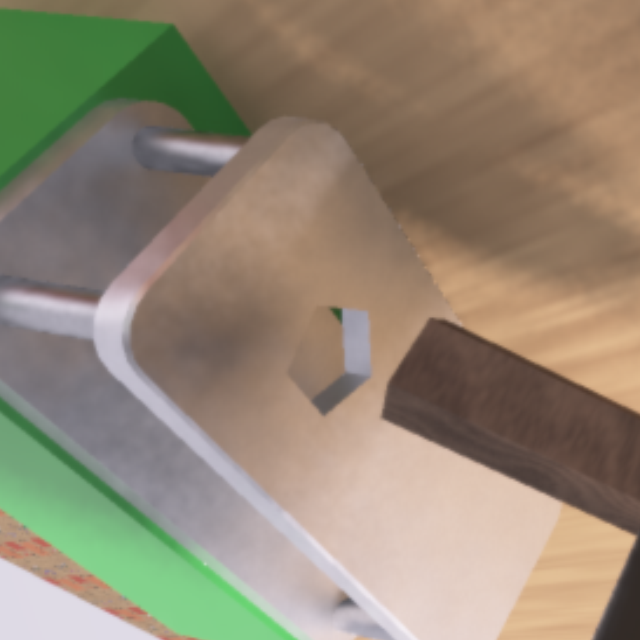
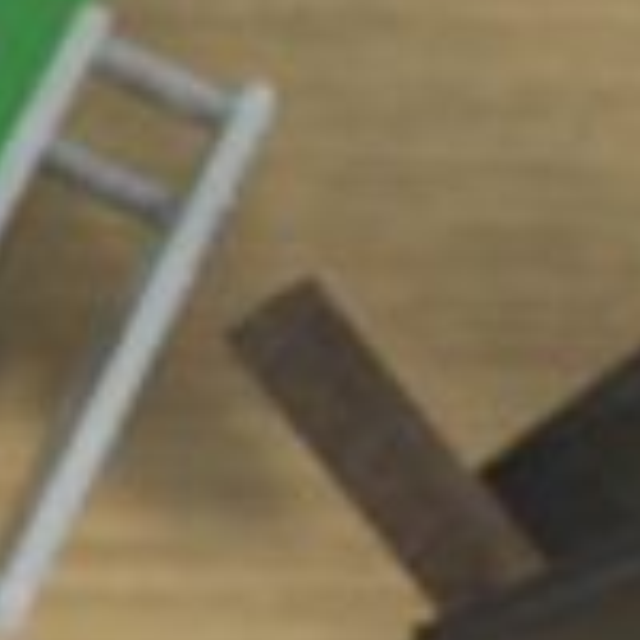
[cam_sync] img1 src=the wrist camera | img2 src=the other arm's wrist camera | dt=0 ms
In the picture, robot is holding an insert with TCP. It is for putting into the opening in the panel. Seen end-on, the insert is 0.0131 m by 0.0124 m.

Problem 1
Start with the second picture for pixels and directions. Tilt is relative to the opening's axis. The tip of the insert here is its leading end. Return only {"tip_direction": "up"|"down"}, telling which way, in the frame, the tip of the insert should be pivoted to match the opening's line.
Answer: {"tip_direction": "down"}
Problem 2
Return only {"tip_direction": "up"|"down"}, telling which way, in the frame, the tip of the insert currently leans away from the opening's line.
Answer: {"tip_direction": "up"}
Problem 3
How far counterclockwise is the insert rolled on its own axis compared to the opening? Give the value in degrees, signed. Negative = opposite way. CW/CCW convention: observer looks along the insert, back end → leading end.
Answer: -4.3
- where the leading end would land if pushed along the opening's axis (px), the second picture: [179, 265]
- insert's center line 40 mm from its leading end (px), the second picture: [474, 569]
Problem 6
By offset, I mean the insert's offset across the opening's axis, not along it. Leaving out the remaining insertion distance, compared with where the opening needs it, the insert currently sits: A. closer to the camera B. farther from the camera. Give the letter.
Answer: B
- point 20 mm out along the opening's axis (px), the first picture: [486, 382]
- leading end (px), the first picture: [412, 362]
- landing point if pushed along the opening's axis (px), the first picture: [319, 347]
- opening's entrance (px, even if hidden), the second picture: [169, 283]
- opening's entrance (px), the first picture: [334, 356]
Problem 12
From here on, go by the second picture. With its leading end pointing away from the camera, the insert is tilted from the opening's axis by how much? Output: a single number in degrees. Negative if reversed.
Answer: +19.9
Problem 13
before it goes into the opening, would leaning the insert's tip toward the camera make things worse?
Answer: no
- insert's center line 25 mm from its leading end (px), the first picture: [619, 460]
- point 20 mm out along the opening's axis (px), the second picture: [316, 356]
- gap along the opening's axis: 12.1 mm
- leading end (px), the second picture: [267, 309]
